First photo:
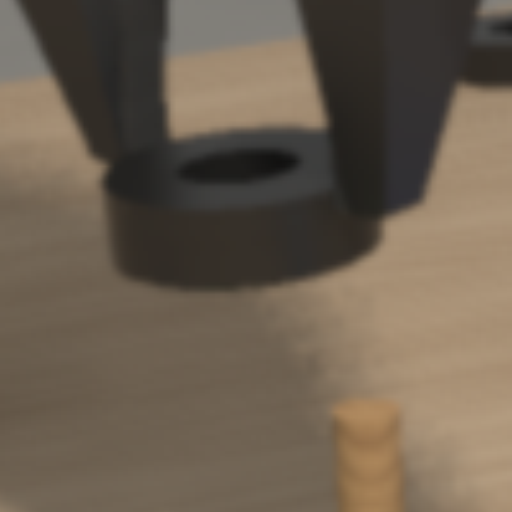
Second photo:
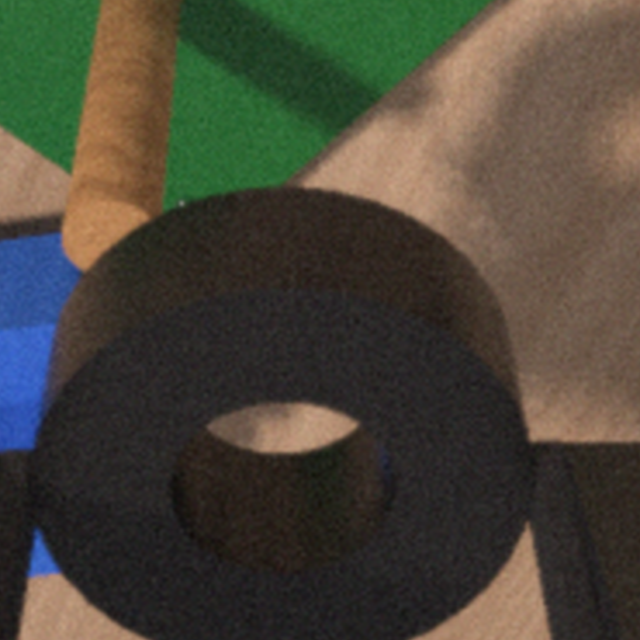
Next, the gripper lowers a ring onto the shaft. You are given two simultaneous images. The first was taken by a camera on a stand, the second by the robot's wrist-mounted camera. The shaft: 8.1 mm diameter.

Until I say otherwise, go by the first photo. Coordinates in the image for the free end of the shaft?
(366, 409)
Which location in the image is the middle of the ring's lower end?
(246, 247)
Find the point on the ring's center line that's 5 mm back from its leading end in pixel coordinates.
(242, 206)
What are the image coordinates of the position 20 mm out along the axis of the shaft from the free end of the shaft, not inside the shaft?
(358, 246)
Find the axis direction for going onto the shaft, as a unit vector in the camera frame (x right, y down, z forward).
[0.08, 0.94, 0.33]
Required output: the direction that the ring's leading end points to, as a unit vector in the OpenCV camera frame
[0.11, 0.93, 0.36]
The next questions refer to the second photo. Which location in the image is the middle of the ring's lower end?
(281, 374)
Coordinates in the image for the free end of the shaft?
(110, 239)
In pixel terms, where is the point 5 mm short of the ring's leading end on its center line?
(282, 429)
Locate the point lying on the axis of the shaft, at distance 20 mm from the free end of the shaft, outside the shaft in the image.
(84, 438)
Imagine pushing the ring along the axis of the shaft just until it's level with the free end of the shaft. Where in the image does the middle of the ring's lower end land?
(279, 193)
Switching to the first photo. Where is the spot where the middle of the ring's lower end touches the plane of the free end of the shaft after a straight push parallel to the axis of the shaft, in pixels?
(254, 397)
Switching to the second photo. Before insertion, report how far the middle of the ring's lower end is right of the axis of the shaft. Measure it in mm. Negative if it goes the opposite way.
14
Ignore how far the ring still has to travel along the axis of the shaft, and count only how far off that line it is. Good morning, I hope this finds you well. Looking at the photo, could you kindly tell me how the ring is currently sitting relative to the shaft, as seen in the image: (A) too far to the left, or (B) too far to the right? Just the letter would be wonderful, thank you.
B
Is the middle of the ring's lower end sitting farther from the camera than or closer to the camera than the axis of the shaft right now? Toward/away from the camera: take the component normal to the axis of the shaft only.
Closer
